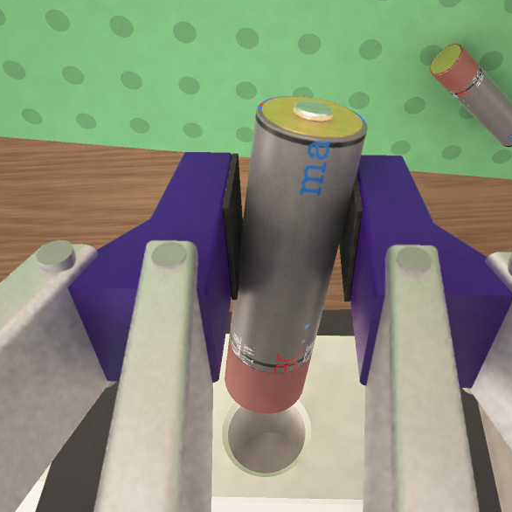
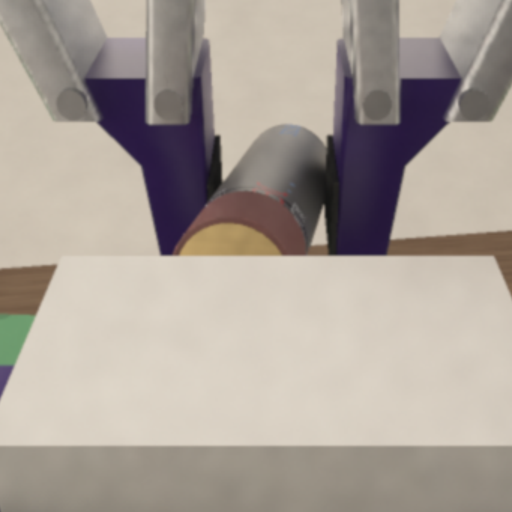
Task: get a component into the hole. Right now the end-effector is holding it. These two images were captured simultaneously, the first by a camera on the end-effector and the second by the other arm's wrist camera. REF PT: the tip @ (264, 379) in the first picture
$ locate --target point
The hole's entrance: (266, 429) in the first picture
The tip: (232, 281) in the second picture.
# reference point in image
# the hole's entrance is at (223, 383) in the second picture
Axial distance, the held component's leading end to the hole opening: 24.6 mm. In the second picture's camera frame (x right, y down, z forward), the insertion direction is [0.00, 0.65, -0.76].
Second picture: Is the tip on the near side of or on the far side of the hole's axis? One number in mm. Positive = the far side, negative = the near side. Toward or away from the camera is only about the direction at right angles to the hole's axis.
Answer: -0.2
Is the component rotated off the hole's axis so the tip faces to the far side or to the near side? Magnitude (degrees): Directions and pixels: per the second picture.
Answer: near side, 7 degrees
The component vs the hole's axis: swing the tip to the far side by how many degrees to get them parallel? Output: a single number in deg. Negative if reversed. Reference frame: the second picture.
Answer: +7
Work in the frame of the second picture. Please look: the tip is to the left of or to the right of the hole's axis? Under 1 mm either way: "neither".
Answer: neither
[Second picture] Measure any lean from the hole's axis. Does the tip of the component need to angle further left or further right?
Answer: Further right
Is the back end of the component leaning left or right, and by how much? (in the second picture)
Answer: Right, 9°
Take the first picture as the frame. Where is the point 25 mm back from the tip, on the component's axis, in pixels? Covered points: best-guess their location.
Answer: (279, 298)
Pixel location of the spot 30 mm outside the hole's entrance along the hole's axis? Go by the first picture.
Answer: (264, 364)
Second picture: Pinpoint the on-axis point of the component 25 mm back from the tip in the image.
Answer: (259, 228)
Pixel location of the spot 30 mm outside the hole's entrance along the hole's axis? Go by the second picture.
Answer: (233, 264)
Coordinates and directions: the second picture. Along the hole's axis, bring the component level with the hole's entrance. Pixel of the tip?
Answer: (223, 381)
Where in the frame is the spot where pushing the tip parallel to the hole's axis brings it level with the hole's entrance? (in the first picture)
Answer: (266, 430)
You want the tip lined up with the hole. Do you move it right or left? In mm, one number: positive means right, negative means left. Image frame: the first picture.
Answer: +0.1
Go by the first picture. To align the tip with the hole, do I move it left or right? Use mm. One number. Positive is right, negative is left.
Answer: +0.1
